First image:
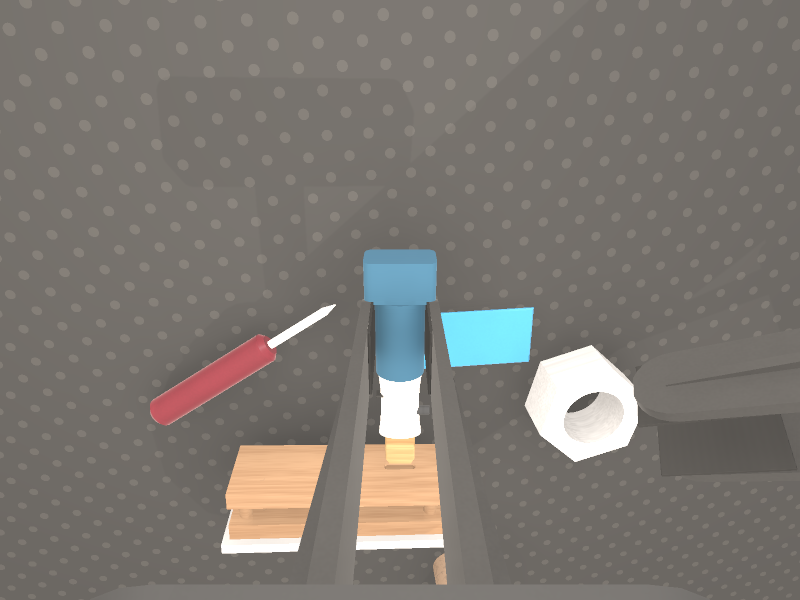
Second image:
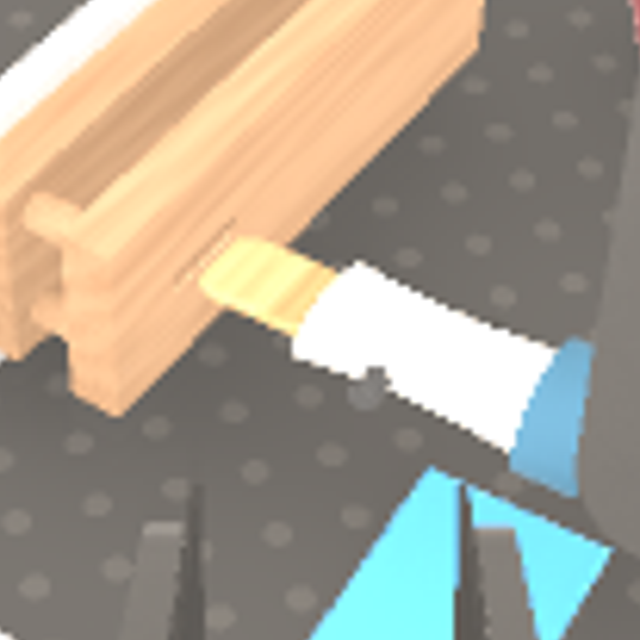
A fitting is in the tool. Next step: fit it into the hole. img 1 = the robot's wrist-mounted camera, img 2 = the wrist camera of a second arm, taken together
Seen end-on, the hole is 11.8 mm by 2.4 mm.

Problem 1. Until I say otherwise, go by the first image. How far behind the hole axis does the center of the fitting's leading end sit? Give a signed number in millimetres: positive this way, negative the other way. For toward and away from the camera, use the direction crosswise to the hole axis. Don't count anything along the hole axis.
-0.1
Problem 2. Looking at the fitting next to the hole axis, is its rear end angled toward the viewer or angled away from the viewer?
toward
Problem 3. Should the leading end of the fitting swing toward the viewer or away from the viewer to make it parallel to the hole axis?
toward
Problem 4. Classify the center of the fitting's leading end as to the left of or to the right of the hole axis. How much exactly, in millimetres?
0.0 mm
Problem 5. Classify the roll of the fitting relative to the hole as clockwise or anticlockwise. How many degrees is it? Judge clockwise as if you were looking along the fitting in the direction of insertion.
clockwise, 5°
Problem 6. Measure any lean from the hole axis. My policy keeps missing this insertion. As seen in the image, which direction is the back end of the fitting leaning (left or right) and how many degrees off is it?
Left, 3 degrees
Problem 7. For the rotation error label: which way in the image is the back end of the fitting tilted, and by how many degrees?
Left, 3°
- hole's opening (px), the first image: [399, 466]
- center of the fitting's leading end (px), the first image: [400, 461]
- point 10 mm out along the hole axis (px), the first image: [401, 445]
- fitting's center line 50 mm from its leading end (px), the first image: [400, 352]
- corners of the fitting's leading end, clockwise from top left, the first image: [388, 460], [411, 460], [411, 463], [388, 463]
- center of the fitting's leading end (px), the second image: [220, 261]
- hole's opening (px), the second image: [204, 254]
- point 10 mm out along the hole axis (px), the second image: [274, 290]
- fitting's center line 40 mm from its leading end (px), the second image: [520, 394]
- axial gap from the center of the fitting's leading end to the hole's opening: 2.2 mm
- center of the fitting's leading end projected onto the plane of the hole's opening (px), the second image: [205, 253]
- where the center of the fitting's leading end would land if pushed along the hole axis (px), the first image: [399, 466]
